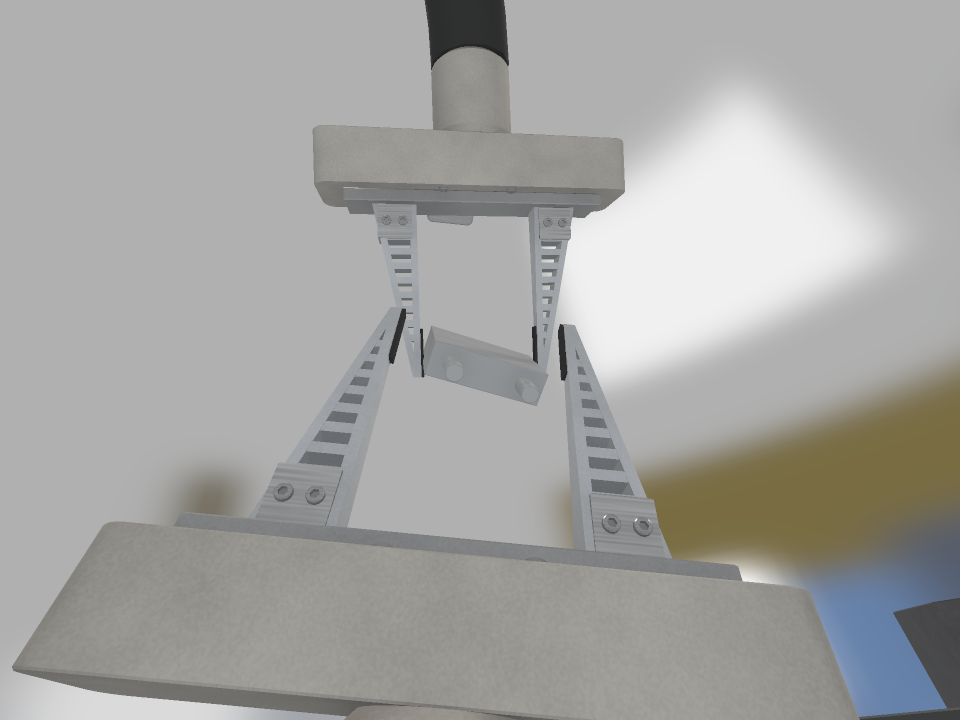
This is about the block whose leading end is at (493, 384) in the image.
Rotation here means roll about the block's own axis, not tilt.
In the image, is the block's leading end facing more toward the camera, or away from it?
Toward
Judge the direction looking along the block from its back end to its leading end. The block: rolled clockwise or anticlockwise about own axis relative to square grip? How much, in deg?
19° anticlockwise
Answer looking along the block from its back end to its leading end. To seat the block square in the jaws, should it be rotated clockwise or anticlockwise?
Clockwise
